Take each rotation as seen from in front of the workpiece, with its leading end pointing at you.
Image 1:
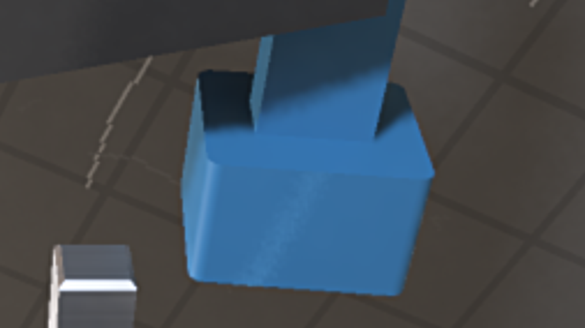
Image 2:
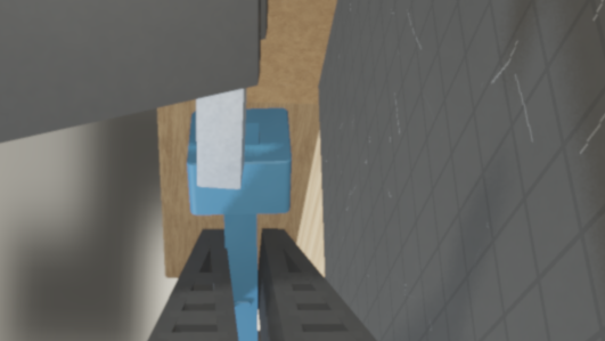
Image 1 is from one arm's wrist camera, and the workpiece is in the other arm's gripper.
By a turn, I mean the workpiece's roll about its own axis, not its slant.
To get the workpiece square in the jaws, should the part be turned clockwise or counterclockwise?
counterclockwise
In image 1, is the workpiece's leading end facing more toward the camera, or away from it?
away
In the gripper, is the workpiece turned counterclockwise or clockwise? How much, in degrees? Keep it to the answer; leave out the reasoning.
clockwise, 4.4 degrees
